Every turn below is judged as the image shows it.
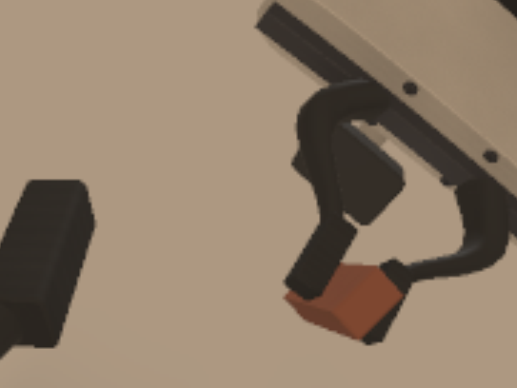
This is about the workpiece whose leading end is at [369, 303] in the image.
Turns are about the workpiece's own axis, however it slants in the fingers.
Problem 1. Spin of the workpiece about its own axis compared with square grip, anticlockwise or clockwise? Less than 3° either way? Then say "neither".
Clockwise
